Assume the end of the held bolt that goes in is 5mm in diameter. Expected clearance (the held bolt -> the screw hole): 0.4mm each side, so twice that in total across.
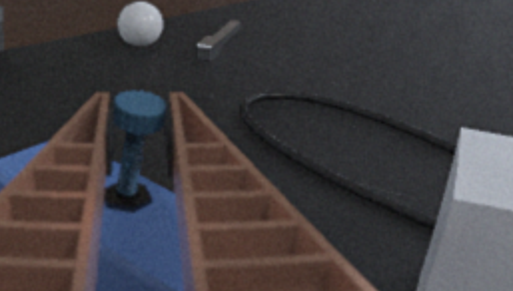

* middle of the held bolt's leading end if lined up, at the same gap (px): (126, 192)
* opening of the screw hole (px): (126, 193)
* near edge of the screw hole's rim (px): (126, 200)
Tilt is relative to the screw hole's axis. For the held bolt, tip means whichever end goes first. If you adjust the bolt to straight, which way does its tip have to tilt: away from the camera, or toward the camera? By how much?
Toward the camera, 4 degrees
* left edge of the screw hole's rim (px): (114, 193)
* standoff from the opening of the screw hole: 0 mm
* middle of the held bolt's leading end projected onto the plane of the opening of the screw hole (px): (126, 190)
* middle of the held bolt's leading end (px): (126, 189)
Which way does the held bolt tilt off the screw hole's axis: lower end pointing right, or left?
left
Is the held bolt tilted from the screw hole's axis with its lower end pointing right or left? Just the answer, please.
left
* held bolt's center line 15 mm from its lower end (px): (135, 138)
